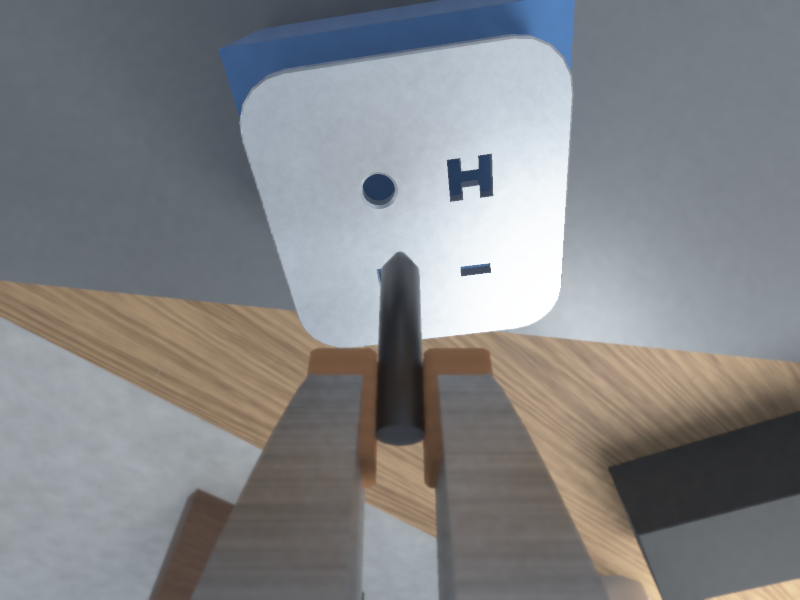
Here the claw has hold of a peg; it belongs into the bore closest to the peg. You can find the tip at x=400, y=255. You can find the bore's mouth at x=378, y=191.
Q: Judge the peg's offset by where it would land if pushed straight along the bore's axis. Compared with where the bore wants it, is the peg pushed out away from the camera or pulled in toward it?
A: Pushed out
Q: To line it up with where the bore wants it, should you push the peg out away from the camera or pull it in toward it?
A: Pull in
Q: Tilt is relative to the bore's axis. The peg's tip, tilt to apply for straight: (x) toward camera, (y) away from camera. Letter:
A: y
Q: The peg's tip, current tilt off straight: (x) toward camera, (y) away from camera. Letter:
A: x
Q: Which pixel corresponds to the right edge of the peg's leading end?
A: x=406, y=255
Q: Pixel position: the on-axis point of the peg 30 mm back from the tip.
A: x=400, y=426
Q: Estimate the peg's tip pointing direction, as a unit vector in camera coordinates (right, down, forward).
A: [0.00, -0.77, 0.63]
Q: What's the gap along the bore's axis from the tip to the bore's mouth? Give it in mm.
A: 23.9 mm
